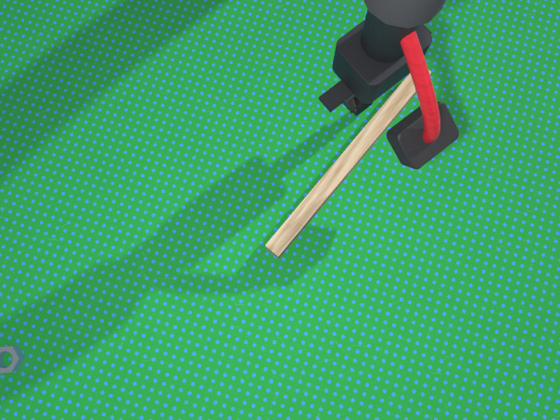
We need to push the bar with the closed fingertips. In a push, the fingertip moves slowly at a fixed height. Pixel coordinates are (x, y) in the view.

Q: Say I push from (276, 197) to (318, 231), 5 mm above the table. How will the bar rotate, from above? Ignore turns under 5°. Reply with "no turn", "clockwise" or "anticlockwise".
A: anticlockwise
